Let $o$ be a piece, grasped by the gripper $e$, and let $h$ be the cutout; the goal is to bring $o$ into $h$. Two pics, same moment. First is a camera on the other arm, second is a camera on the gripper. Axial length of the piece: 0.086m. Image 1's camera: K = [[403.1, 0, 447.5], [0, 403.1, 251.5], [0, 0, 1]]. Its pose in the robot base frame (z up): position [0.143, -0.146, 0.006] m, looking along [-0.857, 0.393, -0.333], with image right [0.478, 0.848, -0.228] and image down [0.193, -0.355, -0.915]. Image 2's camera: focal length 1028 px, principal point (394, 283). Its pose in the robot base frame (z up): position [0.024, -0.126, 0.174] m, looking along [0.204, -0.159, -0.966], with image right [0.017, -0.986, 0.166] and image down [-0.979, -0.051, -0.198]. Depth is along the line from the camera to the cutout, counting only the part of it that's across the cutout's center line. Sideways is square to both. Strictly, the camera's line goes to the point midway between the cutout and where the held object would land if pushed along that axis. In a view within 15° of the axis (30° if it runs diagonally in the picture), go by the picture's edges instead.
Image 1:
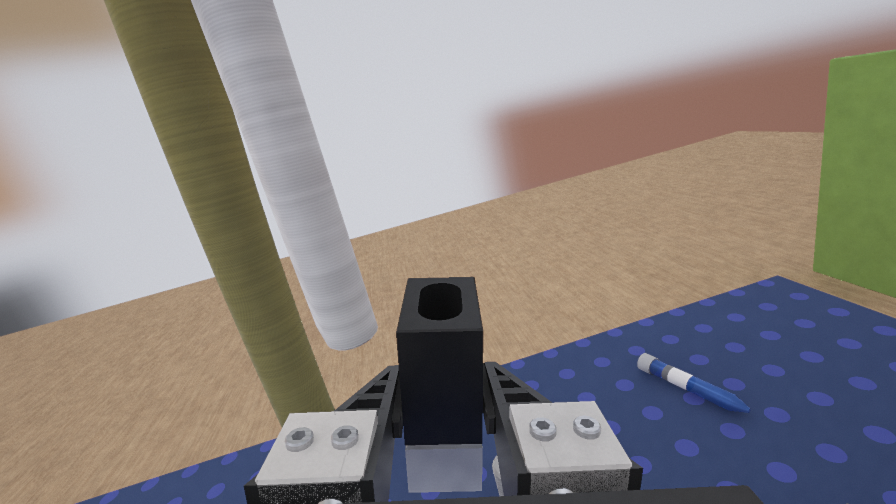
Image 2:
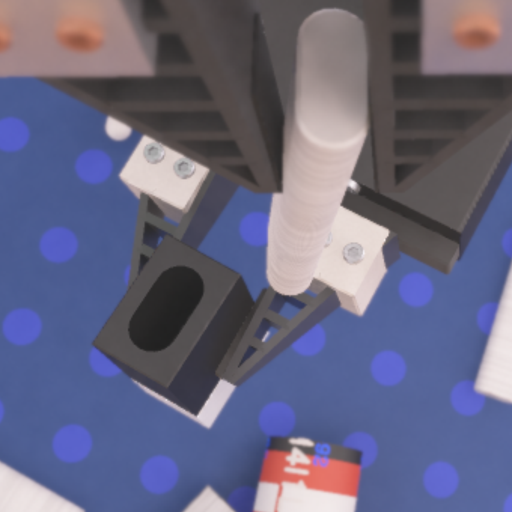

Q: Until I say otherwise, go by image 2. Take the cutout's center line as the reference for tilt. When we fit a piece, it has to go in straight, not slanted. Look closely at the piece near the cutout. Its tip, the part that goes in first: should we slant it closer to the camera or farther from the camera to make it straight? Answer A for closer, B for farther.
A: A

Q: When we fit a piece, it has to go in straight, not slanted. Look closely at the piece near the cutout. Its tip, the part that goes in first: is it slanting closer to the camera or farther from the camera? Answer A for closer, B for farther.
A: B

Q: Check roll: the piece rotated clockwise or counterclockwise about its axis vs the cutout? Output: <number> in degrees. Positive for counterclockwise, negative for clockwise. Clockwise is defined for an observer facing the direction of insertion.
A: 30

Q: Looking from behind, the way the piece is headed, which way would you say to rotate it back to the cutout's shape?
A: Clockwise.

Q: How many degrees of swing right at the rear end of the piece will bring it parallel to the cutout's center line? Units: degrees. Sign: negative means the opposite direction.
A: -6

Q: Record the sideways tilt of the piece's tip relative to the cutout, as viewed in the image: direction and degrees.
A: Left, 6°
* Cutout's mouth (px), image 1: (440, 299)
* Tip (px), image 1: (346, 327)
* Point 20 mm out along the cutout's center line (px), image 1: (437, 220)
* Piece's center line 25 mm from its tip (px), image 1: (301, 199)
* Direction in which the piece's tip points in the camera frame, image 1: [0.21, 0.91, 0.35]
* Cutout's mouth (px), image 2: (166, 308)
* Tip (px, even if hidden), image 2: (290, 251)
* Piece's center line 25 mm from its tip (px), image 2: (299, 217)
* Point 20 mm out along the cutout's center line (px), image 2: (142, 277)
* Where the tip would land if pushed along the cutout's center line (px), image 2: (293, 261)
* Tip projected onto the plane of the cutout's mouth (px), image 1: (349, 353)

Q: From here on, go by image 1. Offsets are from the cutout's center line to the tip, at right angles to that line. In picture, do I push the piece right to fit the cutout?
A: Yes

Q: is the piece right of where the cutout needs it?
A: no

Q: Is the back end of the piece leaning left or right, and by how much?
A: Left, 11°

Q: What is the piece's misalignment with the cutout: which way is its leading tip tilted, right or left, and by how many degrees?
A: Right, 11 degrees
